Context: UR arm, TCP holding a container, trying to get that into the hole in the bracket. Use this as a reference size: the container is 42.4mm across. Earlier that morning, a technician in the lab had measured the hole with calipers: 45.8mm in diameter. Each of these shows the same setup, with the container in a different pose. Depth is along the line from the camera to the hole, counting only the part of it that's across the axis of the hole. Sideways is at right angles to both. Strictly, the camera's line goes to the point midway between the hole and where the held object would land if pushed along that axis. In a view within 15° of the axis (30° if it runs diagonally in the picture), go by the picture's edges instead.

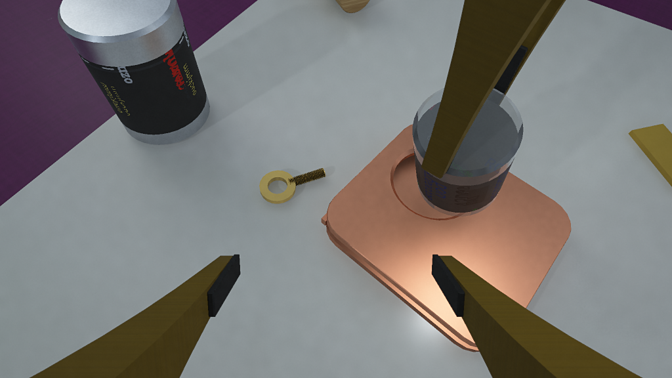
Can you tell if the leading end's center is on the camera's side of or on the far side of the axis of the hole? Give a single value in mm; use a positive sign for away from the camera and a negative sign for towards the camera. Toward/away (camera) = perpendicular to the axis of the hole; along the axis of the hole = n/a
-1.9
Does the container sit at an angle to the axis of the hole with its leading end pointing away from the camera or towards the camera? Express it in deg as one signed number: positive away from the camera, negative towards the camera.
17
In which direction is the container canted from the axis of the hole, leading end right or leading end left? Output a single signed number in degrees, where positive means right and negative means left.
8
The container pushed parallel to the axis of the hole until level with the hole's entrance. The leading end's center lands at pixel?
(450, 192)
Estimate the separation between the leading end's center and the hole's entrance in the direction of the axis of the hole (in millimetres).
13.6 mm

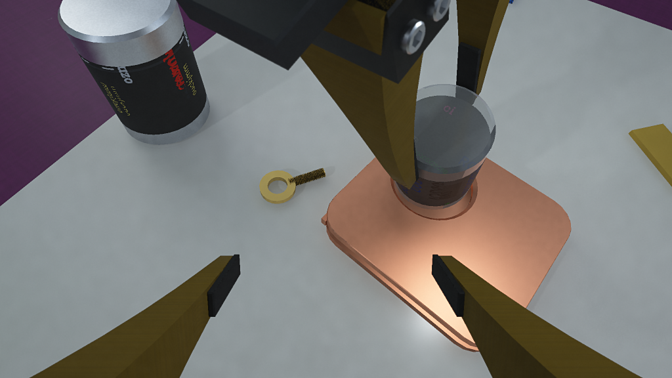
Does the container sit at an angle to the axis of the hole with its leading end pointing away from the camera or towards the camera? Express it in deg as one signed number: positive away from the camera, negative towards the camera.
16
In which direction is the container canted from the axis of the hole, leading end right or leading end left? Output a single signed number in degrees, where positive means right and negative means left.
4
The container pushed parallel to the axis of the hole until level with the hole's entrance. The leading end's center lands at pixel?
(429, 180)
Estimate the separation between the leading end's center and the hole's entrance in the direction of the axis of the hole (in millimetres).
6.3 mm

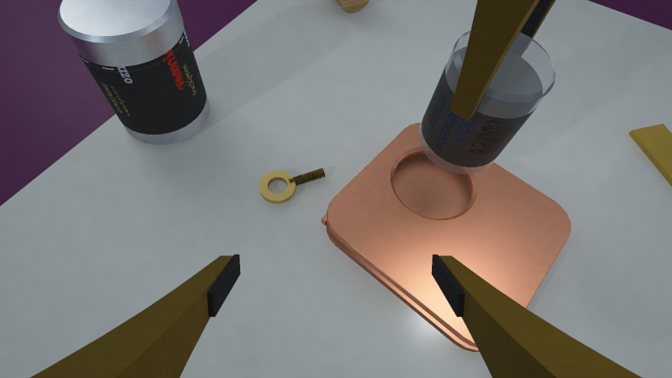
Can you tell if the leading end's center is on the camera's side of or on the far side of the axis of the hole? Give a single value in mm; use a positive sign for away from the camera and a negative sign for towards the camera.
12.5
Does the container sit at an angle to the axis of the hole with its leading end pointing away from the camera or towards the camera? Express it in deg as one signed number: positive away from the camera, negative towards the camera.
2
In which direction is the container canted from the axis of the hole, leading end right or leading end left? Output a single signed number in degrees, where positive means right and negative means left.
-3
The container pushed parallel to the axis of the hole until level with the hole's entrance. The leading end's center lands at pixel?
(444, 166)
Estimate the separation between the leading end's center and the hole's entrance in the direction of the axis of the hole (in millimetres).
23.2 mm
